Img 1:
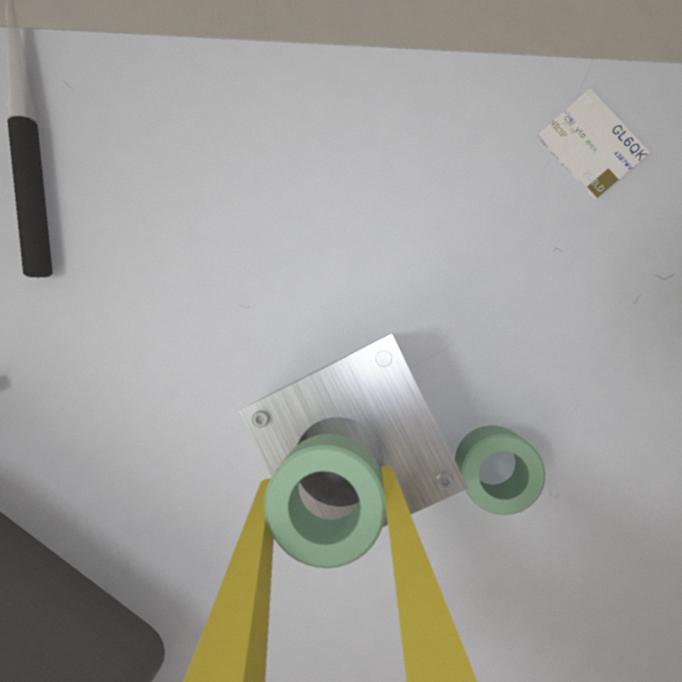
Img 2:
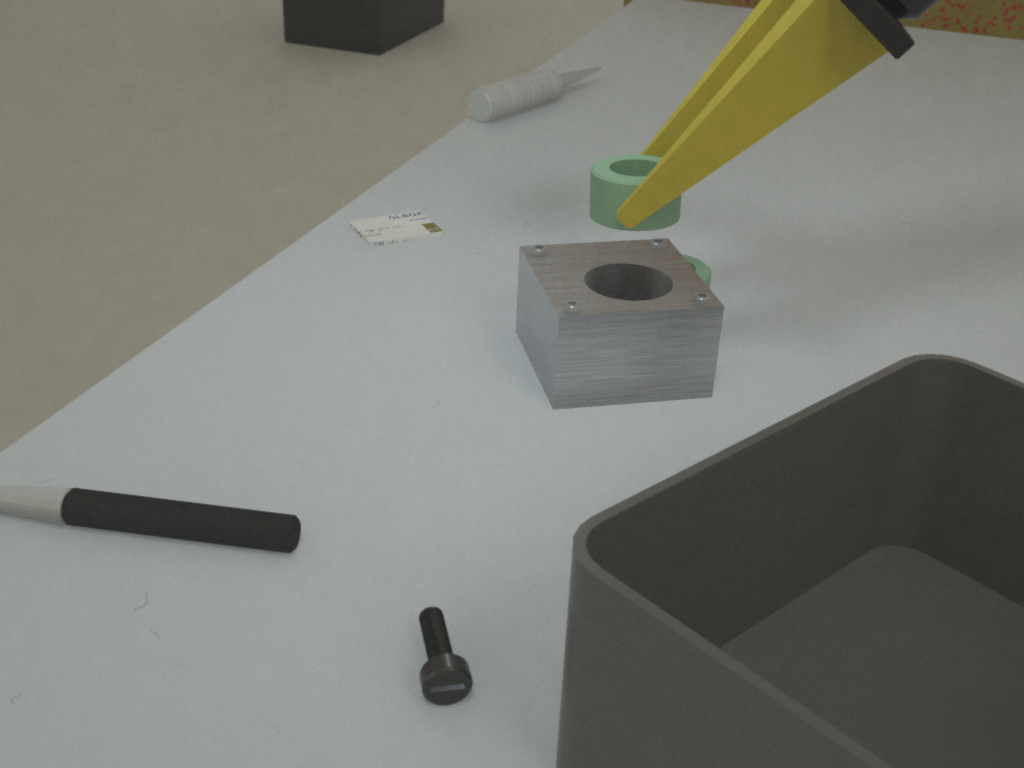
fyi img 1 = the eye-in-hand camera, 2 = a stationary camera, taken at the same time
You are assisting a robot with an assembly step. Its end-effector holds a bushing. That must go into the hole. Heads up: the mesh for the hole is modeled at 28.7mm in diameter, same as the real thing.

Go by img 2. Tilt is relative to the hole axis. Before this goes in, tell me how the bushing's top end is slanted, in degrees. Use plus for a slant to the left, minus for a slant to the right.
+2°
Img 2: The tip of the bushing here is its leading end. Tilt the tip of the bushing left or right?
Left
